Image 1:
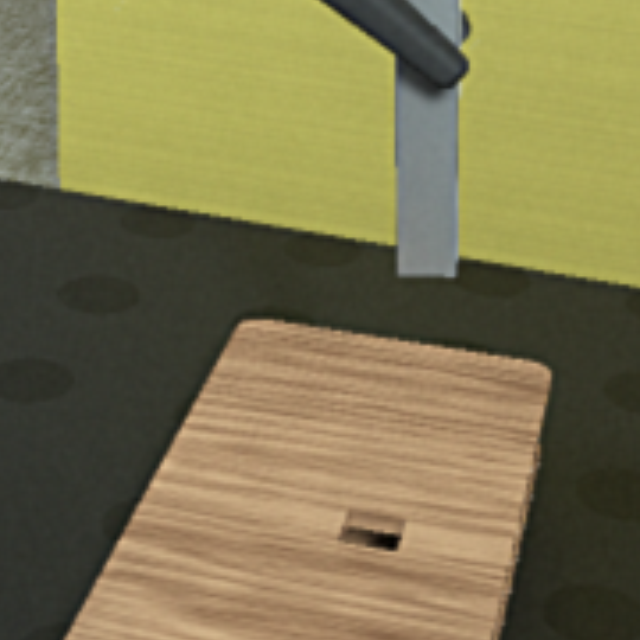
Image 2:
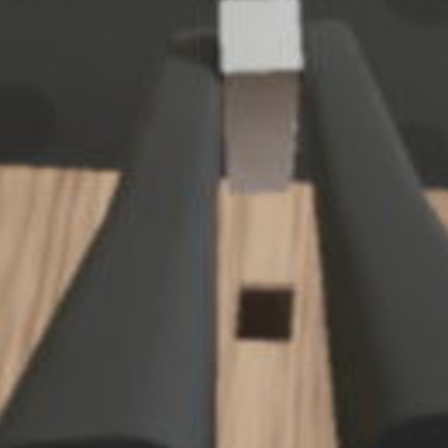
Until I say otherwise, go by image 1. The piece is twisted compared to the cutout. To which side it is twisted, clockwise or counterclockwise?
Counterclockwise
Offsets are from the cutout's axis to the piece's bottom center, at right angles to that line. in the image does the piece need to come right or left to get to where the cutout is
left
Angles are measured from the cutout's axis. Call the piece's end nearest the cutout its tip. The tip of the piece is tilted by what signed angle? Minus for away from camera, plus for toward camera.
-2°
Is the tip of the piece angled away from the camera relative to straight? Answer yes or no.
yes
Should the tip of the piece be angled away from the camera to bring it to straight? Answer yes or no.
no
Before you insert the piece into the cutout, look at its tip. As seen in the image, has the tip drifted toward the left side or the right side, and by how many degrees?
The right side, 5 degrees
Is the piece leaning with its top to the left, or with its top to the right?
Top to the left
